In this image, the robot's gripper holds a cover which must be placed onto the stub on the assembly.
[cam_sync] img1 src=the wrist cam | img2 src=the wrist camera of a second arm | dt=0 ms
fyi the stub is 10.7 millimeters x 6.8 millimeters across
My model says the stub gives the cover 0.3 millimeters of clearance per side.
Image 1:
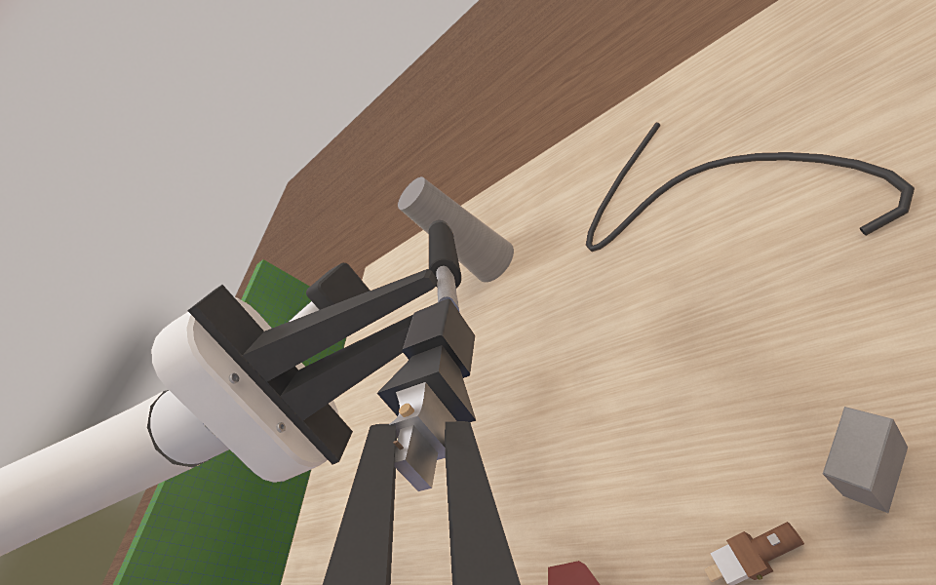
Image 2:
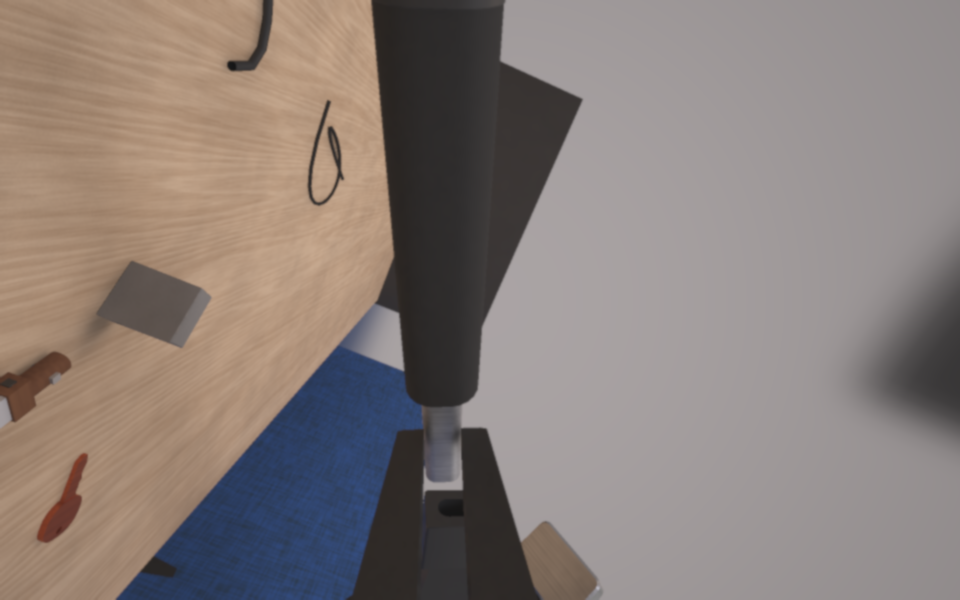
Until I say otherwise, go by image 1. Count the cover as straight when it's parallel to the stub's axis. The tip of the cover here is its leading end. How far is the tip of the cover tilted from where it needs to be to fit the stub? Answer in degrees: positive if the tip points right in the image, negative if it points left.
+11°
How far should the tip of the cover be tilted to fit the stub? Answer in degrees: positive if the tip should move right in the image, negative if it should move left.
-11°
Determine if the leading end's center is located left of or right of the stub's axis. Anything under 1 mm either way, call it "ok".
left
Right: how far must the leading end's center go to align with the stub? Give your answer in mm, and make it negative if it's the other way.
2
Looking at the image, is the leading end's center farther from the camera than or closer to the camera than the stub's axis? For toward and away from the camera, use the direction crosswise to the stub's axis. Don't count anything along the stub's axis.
closer
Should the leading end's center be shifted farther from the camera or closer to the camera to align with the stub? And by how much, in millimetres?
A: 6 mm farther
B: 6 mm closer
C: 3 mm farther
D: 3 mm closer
C
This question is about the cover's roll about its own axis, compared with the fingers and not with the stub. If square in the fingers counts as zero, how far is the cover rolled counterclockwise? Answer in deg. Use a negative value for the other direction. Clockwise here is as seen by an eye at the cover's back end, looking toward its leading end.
32
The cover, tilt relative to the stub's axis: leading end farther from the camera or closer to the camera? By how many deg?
closer, 14°
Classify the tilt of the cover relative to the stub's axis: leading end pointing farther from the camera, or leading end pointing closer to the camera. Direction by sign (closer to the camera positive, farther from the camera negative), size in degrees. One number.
14
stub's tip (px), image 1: (448, 308)
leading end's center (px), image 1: (444, 324)
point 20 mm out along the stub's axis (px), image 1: (450, 328)
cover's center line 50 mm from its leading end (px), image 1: (420, 436)
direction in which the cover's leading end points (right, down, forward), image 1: [0.10, -0.57, 0.82]
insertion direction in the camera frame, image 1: [-0.08, -0.35, 0.93]
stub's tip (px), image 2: (442, 471)
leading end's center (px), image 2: (454, 507)
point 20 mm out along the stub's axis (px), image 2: (443, 502)
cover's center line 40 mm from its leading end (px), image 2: (441, 584)
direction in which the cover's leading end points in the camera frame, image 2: [0.14, -0.90, -0.42]
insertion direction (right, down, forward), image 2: [0.04, -0.75, -0.66]
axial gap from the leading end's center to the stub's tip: 23 mm
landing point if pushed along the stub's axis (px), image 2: (455, 472)
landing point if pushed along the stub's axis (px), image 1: (443, 301)
